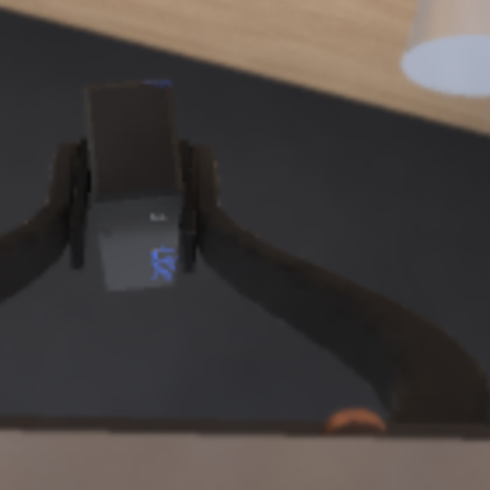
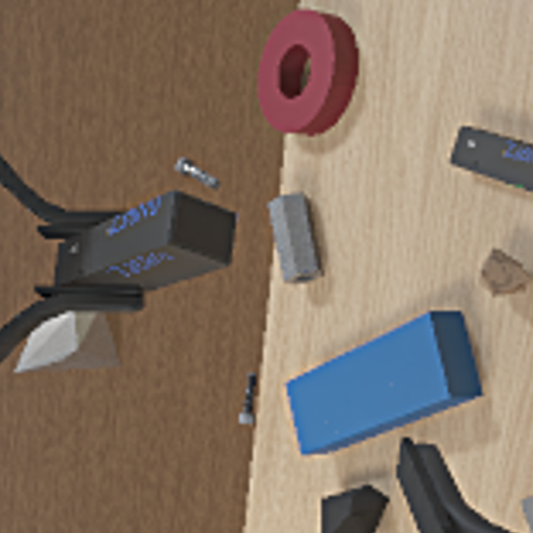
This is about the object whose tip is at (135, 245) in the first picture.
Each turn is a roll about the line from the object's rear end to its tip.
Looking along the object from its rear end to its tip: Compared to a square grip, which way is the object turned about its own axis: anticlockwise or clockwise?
anticlockwise
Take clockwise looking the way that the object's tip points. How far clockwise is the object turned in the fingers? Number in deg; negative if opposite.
-6.8
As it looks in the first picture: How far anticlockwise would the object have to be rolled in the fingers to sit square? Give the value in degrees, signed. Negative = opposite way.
-6.8
